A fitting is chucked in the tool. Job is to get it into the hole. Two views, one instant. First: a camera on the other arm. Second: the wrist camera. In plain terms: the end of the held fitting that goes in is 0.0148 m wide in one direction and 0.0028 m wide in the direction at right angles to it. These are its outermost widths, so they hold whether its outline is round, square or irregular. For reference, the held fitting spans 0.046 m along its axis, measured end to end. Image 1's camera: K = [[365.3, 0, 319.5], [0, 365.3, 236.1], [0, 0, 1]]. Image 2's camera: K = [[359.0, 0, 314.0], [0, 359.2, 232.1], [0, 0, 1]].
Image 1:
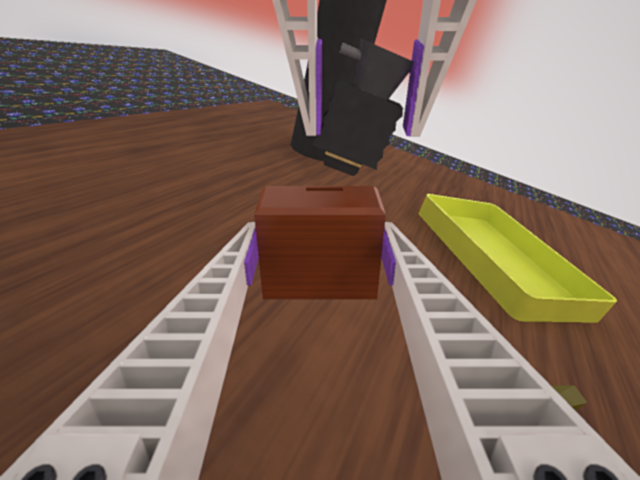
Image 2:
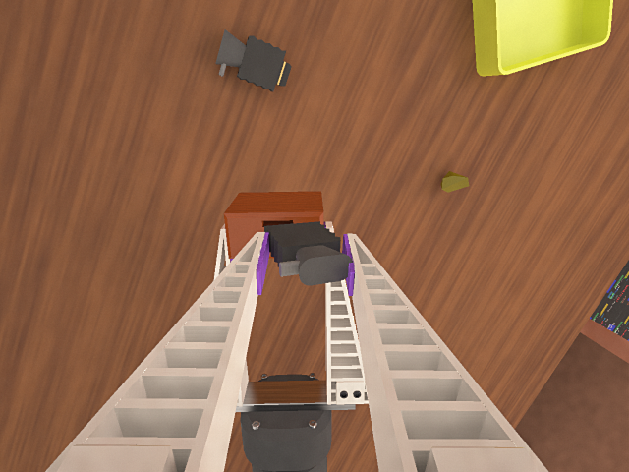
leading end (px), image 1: (338, 169)
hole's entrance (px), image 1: (324, 189)
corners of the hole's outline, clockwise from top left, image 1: (306, 187), (342, 187), (342, 190), (306, 190)
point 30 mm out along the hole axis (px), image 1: (324, 115)
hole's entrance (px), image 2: (277, 223)
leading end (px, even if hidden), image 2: (288, 229)
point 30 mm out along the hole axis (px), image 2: (271, 247)
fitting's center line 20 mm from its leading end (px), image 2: (302, 244)
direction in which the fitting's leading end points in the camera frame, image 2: [-0.36, -0.33, 0.87]
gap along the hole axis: 8.4 mm
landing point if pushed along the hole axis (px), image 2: (289, 223)
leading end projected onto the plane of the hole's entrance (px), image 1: (338, 188)
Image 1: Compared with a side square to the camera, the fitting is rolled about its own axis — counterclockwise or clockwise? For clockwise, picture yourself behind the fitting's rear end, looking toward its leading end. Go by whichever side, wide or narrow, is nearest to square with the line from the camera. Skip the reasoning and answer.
counterclockwise
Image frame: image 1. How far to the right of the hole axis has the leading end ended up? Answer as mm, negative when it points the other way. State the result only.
5.8
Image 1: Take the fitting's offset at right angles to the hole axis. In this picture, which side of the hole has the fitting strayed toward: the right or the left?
It has strayed toward the right.
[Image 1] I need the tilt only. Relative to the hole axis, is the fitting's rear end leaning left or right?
right
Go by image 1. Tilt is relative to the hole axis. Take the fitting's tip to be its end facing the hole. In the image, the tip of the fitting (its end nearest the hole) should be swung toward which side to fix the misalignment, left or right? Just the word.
right
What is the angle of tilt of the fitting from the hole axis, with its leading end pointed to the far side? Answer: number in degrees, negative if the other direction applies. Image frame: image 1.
-1
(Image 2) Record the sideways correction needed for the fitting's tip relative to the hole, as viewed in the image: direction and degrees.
Right, 20°
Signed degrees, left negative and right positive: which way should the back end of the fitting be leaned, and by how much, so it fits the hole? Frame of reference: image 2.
-20°
